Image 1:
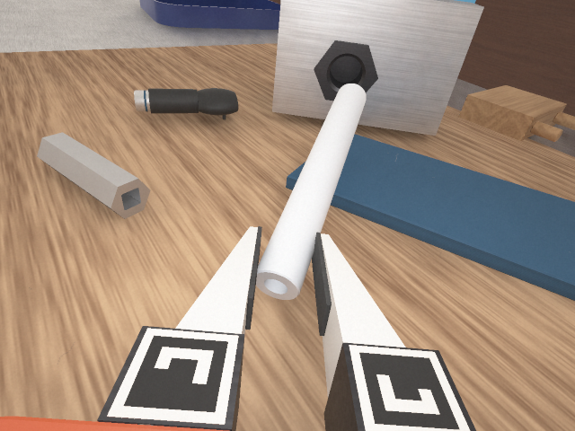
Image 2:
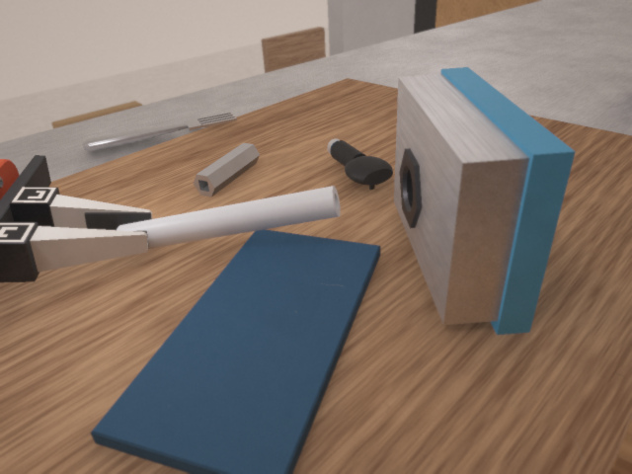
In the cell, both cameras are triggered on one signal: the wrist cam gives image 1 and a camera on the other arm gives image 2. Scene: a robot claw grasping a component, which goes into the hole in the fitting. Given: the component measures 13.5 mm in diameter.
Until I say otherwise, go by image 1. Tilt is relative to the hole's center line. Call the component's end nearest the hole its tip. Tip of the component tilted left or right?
Right
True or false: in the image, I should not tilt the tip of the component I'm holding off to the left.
False
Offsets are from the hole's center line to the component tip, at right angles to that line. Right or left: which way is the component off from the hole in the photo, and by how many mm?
Right, 2 mm
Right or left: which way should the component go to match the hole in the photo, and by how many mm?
Left, 2 mm
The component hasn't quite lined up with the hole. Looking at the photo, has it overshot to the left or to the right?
It has overshot to the right.
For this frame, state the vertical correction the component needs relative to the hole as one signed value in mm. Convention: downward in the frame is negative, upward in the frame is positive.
+2 mm
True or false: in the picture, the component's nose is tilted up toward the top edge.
True
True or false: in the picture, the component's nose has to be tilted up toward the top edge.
False
